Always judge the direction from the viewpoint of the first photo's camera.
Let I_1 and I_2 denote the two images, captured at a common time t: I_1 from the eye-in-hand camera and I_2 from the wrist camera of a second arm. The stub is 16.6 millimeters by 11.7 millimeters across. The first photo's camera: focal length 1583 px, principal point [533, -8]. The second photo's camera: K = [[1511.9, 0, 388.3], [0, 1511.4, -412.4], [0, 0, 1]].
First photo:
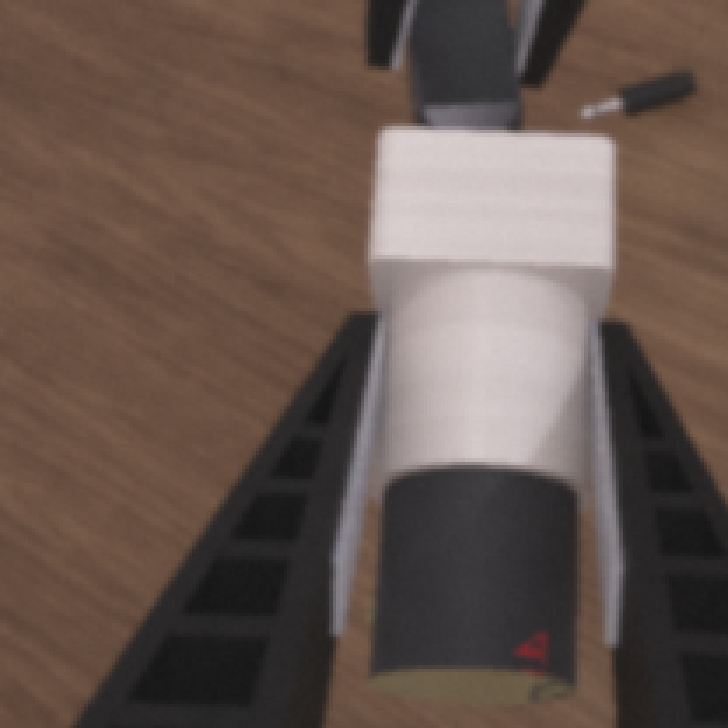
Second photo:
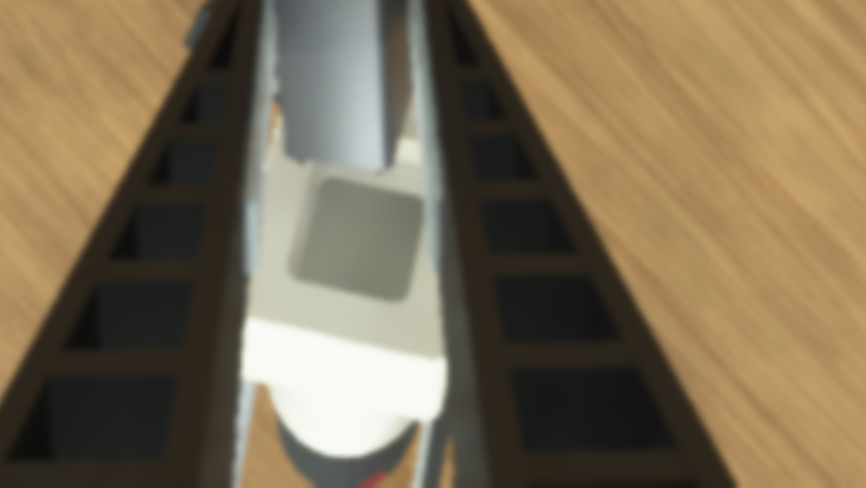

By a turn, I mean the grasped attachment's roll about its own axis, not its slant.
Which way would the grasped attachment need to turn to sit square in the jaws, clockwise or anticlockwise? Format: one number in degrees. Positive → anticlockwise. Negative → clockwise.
0.0
